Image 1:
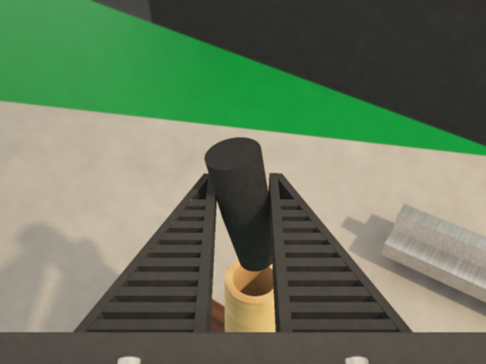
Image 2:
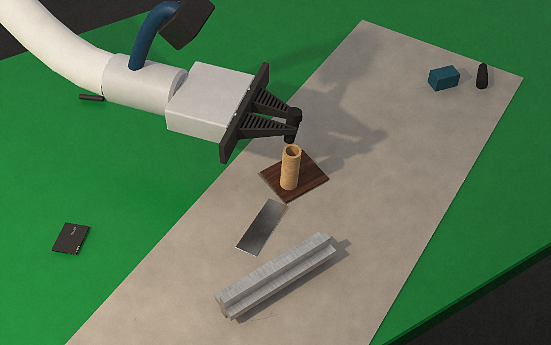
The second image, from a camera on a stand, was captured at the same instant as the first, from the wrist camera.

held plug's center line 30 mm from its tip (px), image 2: [294, 114]
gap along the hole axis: 13.5 mm
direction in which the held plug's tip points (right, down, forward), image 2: [-0.15, 0.73, 0.67]
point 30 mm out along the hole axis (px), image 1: [258, 200]
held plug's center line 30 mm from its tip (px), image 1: [235, 166]

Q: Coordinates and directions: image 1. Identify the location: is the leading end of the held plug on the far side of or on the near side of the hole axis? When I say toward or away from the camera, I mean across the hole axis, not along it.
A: near side

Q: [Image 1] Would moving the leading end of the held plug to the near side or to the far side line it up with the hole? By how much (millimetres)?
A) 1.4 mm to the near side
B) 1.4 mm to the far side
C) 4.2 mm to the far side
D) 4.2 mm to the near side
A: C

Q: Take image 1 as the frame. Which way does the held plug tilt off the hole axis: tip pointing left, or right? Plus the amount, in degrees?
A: right, 11°

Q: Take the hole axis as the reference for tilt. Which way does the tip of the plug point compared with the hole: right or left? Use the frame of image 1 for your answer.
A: Right
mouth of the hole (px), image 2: [292, 151]
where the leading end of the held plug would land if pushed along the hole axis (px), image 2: [287, 149]
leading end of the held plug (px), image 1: [256, 257]

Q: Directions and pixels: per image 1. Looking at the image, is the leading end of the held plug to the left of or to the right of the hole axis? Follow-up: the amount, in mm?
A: right, 0.4 mm

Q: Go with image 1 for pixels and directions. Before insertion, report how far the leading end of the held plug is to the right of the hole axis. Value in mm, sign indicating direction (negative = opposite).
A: 0.4
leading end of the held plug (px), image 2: [288, 140]
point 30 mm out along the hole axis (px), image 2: [294, 129]
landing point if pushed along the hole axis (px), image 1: [255, 290]
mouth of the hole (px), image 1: [254, 278]
